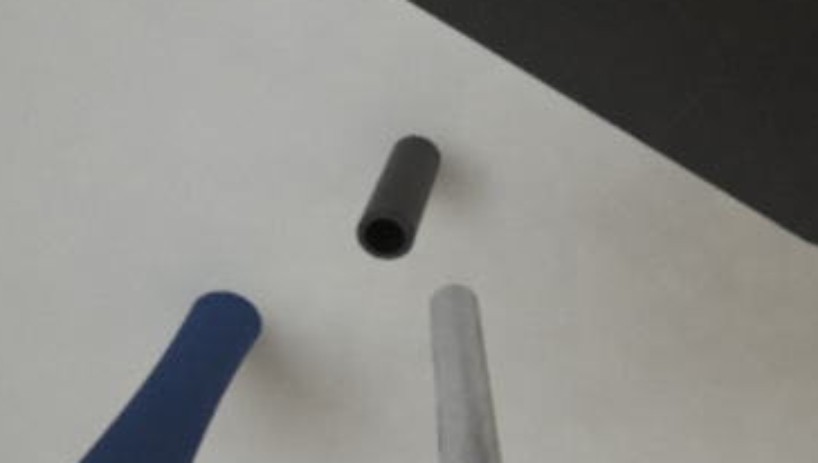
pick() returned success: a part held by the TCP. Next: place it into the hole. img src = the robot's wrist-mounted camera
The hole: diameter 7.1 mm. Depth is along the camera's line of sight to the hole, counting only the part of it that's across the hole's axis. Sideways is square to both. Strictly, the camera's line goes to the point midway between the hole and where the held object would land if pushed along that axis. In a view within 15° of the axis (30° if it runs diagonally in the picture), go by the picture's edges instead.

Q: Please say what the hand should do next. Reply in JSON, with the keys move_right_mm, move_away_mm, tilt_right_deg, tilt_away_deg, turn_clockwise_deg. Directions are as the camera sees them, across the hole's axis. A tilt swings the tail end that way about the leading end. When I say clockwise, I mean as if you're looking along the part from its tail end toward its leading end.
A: {"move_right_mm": -12.0, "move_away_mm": 20.6, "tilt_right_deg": -9, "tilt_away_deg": 5, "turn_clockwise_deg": 0}
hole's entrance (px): (385, 236)
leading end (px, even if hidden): (453, 302)
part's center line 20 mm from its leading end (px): (463, 395)
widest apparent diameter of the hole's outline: 43 px
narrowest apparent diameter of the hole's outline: 35 px
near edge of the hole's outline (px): (390, 219)
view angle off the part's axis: 30 deg
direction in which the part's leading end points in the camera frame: [-0.24, -0.44, 0.86]
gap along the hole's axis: 46.0 mm
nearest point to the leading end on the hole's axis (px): (319, 402)
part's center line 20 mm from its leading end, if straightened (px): (430, 401)
